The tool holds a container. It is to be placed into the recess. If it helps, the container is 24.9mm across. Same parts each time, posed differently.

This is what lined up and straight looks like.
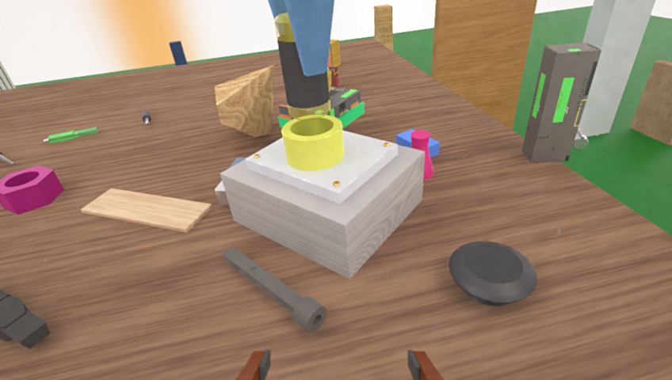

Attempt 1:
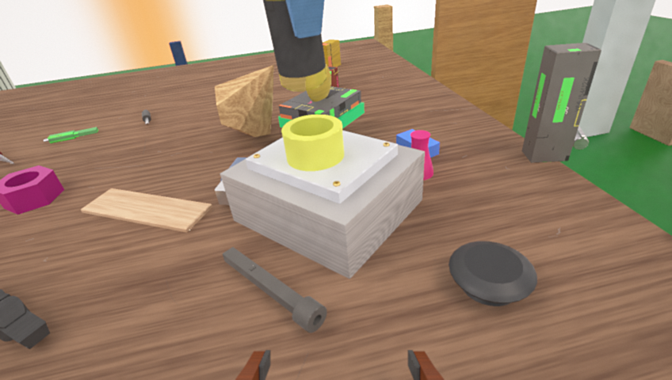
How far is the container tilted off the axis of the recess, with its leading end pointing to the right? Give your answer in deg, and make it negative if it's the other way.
3
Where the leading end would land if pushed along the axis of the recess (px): (311,135)

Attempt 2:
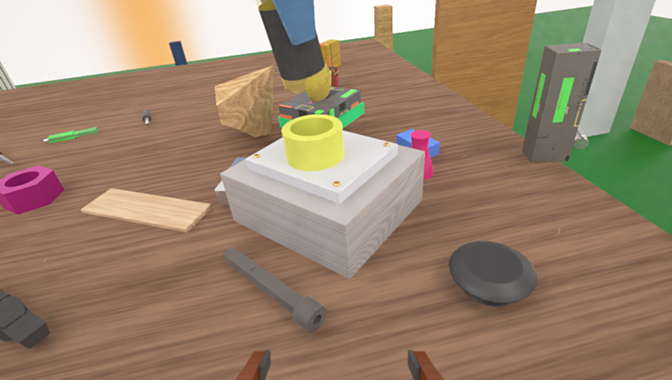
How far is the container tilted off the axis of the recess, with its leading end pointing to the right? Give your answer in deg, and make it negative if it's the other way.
9
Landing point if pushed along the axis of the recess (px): (312,128)

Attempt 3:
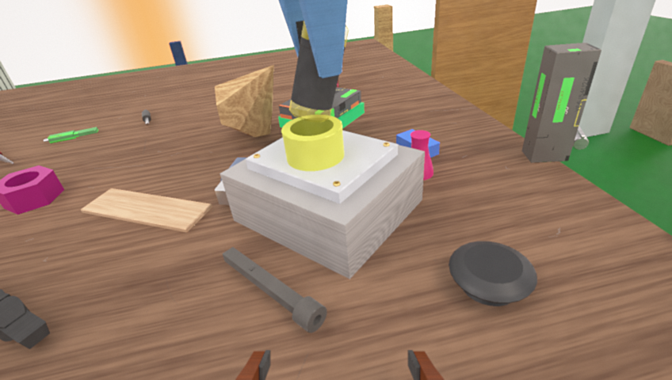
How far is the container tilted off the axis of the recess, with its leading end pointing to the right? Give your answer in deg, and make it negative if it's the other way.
-18
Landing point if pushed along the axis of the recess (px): (310,124)
